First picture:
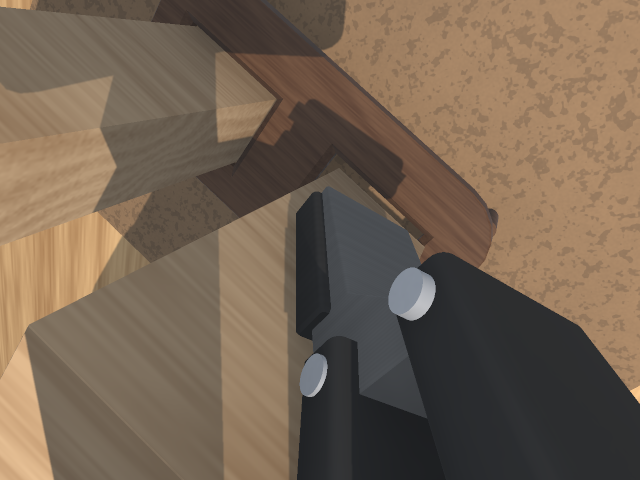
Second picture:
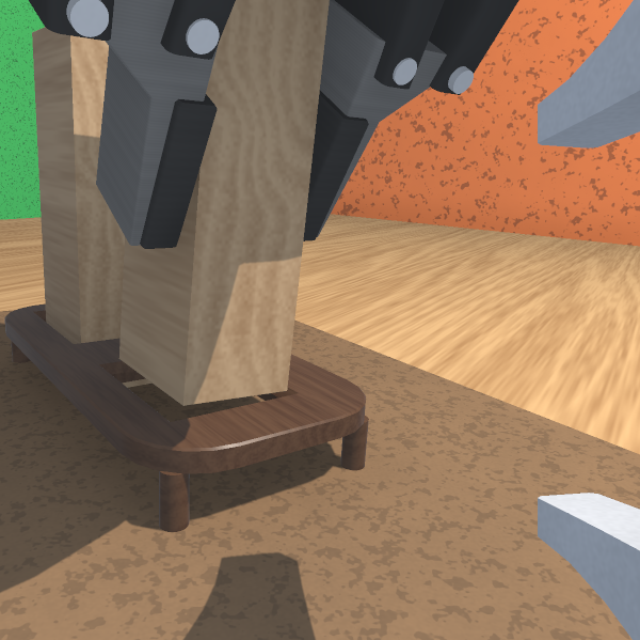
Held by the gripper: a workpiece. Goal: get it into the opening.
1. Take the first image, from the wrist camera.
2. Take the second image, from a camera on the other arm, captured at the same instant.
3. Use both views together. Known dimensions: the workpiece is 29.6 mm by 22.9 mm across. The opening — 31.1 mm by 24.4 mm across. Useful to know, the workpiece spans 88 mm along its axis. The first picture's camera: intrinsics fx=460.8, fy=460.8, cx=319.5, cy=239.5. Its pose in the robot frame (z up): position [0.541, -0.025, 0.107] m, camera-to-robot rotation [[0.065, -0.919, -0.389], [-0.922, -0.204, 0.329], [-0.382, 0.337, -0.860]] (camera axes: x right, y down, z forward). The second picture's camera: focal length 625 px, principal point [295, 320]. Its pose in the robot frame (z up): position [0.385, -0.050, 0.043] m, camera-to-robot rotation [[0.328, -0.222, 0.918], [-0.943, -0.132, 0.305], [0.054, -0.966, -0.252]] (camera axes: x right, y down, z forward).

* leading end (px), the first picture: [353, 237]
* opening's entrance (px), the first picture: [348, 227]
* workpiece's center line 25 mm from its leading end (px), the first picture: [321, 270]
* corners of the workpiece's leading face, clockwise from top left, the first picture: [339, 167], [424, 247], [366, 302], [288, 228]
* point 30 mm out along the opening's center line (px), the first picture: [302, 271]
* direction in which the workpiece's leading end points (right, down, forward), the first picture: [0.34, -0.29, 0.89]
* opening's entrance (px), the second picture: [194, 378]
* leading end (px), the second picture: [200, 374]
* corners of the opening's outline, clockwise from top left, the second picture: [110, 365], [209, 350], [285, 391], [175, 416]
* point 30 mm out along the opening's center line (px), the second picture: [196, 235]
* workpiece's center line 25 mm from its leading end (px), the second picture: [209, 253]
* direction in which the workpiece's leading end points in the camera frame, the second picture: [-0.11, 0.97, 0.21]
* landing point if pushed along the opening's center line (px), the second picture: [200, 382]
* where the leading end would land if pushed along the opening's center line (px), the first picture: [355, 235]
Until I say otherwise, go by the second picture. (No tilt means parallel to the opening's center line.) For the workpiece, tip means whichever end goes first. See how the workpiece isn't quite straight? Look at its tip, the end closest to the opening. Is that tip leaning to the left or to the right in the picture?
Left
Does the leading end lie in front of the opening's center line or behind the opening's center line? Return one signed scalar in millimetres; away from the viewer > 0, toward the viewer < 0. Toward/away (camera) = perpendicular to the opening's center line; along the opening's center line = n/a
-3
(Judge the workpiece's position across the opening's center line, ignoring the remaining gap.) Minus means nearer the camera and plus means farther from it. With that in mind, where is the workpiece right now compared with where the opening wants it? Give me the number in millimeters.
-3 mm
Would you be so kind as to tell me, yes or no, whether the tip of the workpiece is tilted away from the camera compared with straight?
No
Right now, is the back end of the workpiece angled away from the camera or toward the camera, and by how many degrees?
Away from the camera, 1.8 degrees
